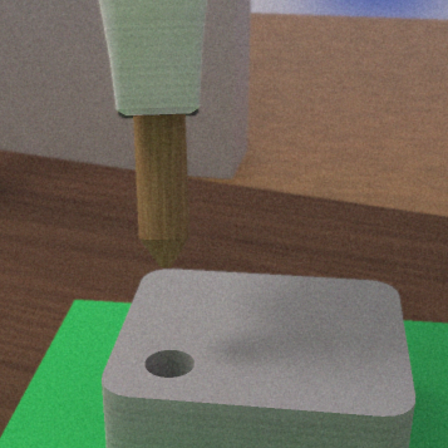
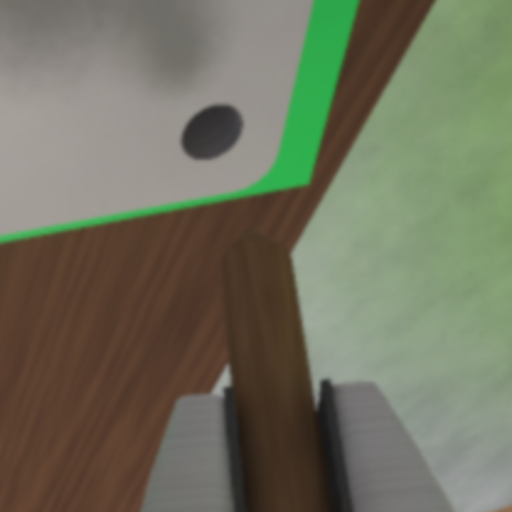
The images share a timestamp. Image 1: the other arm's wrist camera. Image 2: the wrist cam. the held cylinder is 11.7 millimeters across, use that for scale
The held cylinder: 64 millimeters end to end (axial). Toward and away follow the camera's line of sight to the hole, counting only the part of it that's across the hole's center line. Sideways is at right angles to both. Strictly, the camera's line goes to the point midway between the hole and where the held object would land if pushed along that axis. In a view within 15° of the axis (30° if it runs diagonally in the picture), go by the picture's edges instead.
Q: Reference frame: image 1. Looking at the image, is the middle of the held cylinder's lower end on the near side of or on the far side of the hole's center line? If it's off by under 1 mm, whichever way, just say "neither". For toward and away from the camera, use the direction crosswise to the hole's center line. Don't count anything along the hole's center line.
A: Far side

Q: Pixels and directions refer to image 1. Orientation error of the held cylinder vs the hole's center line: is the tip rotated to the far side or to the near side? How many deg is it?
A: Near side, 19.1°

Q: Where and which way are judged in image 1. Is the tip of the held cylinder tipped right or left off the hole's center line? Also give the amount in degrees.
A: Right, 1.1°

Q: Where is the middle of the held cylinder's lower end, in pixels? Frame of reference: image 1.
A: (165, 267)

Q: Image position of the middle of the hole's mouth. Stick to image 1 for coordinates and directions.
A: (169, 363)

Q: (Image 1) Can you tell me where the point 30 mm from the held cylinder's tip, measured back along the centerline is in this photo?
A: (160, 134)

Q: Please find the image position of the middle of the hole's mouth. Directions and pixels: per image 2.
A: (212, 133)

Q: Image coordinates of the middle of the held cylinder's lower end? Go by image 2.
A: (251, 232)

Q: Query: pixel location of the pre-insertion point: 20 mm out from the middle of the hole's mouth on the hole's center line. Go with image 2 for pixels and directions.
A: (260, 208)

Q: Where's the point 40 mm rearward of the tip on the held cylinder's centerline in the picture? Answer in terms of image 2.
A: (280, 451)

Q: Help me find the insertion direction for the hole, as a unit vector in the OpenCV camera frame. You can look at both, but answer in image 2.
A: [-0.41, -0.75, 0.51]

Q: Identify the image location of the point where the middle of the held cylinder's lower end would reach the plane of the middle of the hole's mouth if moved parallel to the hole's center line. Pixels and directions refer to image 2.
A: (194, 140)

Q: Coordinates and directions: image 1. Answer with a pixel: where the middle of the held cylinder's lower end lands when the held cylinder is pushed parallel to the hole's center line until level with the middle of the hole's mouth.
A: (168, 355)

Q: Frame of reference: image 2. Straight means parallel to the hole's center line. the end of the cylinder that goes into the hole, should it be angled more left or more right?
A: left

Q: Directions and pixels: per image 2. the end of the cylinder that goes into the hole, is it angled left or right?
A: right

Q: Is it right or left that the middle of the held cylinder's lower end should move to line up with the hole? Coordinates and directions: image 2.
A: Right

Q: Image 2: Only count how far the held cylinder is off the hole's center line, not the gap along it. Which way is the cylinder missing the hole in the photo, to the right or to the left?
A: It's missing it to the left.
